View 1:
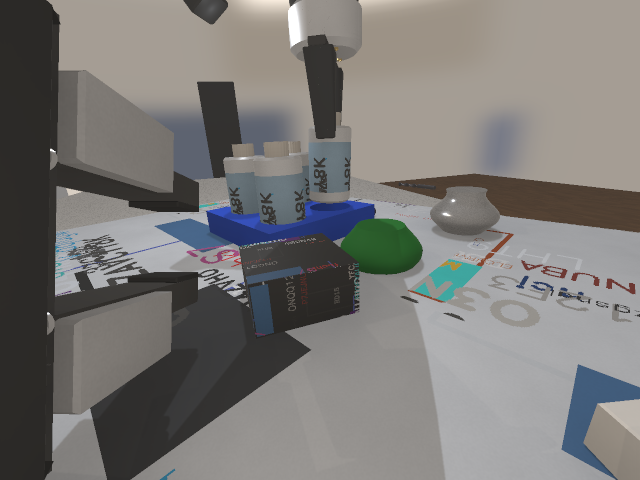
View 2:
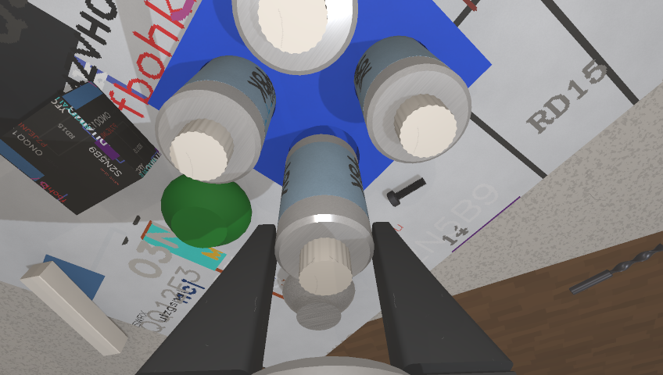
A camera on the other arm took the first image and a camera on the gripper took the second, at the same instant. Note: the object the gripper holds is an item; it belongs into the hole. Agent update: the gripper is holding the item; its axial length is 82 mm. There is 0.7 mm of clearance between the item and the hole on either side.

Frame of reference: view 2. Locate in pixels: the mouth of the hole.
[323, 158]
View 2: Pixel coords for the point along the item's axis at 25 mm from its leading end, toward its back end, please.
[322, 190]
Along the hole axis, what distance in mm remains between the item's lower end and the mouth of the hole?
7.4 mm
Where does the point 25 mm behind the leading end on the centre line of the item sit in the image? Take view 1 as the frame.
[329, 175]
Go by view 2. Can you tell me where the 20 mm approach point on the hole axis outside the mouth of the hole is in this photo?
[324, 176]
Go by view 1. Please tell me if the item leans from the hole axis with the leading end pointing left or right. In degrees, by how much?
2.5° left
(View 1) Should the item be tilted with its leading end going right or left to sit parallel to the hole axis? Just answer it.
right
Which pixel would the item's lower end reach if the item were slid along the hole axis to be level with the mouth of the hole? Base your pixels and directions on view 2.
[321, 158]
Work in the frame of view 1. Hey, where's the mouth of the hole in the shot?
[330, 206]
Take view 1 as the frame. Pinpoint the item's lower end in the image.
[329, 199]
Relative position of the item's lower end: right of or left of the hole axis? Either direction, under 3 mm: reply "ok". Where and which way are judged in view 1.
ok
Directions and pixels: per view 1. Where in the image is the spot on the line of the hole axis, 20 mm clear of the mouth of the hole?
[329, 187]
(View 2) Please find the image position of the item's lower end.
[321, 164]
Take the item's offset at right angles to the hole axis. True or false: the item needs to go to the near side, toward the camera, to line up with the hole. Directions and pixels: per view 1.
False
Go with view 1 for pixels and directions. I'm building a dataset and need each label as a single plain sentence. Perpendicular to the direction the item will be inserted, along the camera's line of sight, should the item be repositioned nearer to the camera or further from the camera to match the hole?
It should be repositioned further from the camera.
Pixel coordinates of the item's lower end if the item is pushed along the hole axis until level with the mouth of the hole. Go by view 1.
[329, 206]
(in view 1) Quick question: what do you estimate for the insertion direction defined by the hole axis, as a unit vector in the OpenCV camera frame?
[0.05, 0.94, 0.33]
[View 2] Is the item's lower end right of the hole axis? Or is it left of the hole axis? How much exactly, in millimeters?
1.3 mm left
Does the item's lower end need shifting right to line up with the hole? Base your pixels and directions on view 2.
yes
